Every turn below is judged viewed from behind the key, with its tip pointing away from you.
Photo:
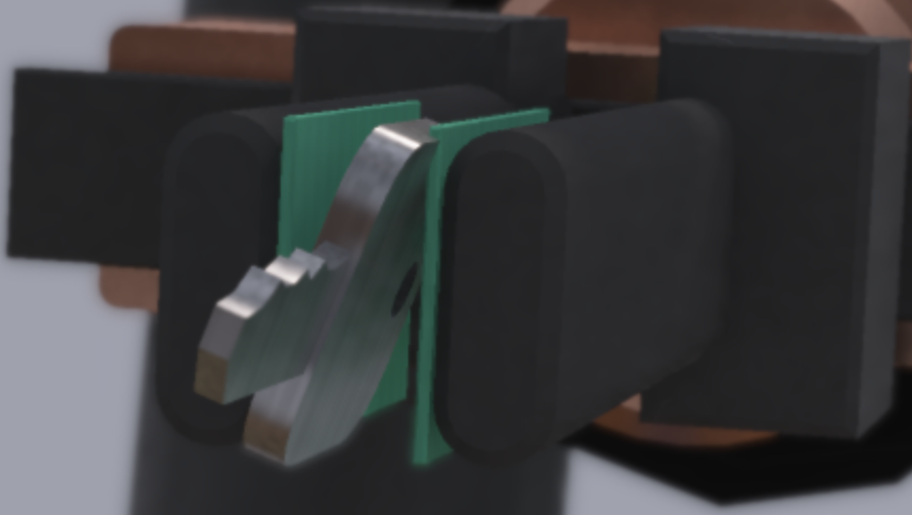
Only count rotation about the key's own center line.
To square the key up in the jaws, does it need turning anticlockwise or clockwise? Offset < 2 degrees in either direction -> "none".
Clockwise
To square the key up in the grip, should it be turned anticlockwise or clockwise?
Clockwise
